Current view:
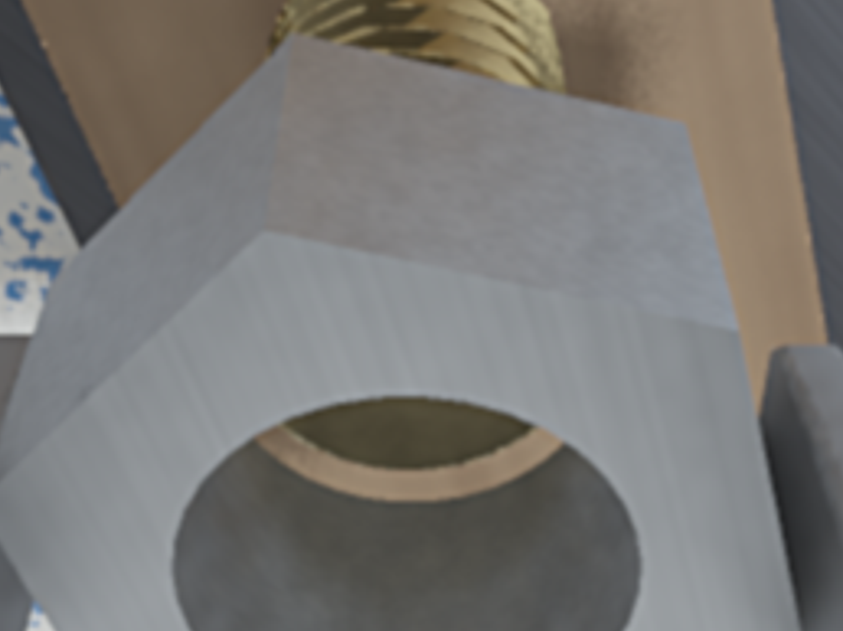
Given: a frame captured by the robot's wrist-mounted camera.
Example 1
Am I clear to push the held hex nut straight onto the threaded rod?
Yes. It's lined up and straight, so push it straight on.
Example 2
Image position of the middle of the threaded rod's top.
[409, 337]
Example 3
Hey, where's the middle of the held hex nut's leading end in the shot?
[410, 352]
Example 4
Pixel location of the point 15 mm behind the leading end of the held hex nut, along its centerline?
[407, 550]
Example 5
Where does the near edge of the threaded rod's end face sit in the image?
[411, 186]
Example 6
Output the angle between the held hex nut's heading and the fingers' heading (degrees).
0°
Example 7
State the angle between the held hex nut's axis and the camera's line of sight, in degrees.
36°
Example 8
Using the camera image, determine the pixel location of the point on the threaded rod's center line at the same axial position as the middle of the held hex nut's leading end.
[409, 352]
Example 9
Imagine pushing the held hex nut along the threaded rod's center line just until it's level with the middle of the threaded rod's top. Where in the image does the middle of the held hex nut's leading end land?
[410, 337]
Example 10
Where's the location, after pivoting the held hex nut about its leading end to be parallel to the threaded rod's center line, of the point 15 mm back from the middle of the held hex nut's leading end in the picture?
[408, 550]
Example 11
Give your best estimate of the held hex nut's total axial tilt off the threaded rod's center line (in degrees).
0°
